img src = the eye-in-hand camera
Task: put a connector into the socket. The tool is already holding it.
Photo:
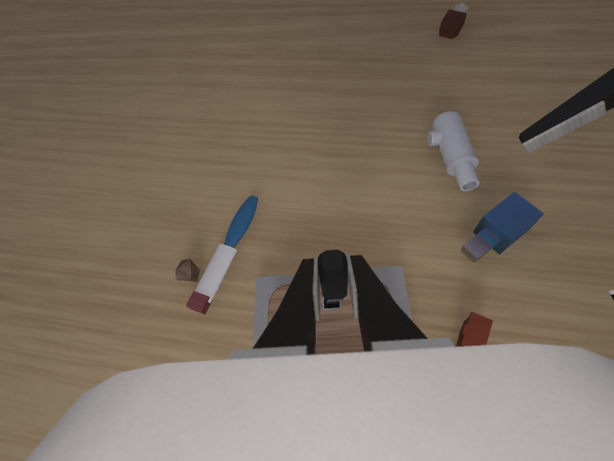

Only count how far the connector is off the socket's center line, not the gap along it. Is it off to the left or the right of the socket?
right

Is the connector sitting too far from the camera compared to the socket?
No

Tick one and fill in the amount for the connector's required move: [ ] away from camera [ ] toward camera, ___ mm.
Away from camera, 2 mm

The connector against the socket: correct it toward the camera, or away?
away
